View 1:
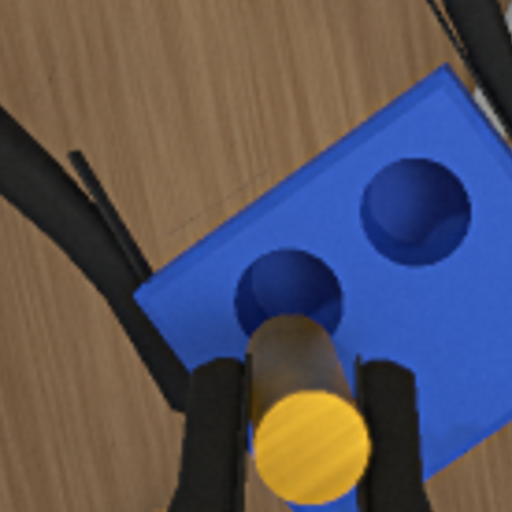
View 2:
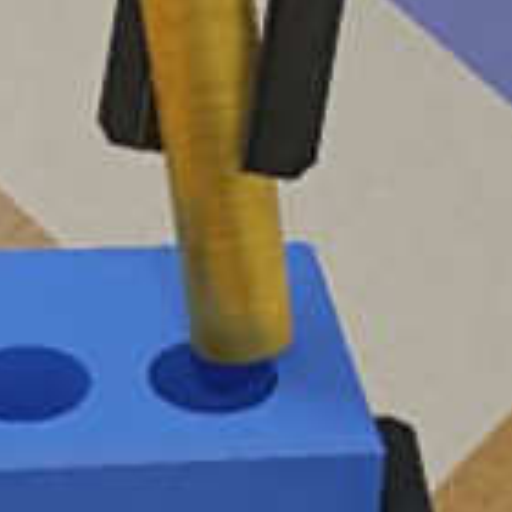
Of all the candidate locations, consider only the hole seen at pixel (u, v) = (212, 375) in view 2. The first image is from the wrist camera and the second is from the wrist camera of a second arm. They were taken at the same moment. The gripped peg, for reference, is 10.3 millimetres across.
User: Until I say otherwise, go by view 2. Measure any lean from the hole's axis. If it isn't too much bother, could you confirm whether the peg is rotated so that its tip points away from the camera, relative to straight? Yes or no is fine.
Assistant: No
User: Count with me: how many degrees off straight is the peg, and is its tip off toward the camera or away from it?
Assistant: 2 degrees, toward the camera.
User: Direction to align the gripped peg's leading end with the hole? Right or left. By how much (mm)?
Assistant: Left, 2.7 mm
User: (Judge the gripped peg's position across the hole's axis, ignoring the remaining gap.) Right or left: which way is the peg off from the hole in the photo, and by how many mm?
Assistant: Right, 2.7 mm
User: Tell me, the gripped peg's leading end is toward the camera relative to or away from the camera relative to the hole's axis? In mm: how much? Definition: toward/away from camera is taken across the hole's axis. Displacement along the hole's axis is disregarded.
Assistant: Away, 5.7 mm
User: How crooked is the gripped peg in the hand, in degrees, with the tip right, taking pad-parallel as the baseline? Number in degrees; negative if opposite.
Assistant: 3
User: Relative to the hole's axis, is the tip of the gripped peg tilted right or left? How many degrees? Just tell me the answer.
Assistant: Right, 9°
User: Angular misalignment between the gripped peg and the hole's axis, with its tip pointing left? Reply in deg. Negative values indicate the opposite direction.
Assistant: -9
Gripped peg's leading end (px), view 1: [290, 358]
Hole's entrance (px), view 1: [289, 302]
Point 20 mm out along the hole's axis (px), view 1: [267, 343]
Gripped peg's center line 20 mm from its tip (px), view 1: [299, 397]
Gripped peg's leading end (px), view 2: [242, 336]
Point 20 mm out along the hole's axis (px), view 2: [221, 192]
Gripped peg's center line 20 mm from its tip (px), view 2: [218, 154]
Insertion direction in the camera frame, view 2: [-0.04, 0.90, 0.43]
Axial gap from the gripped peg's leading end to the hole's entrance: 0.9 mm
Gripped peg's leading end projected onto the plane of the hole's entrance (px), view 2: [241, 344]
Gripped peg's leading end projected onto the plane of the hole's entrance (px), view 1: [291, 356]
